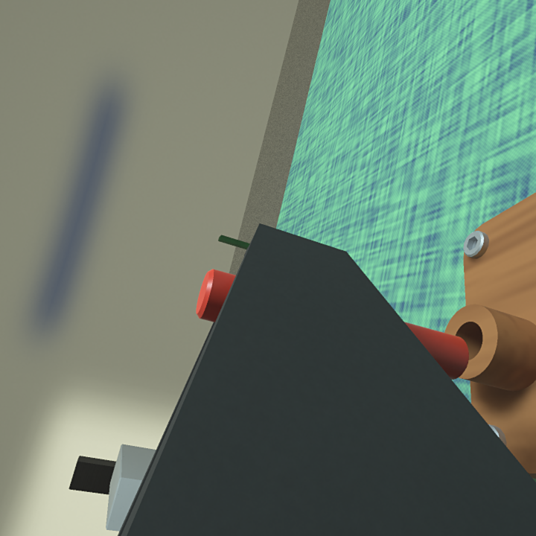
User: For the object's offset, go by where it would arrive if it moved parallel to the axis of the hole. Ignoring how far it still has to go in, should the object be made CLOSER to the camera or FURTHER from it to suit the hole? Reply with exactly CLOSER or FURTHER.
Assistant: FURTHER

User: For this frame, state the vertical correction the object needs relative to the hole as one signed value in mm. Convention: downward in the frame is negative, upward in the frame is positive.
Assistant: +3.6 mm
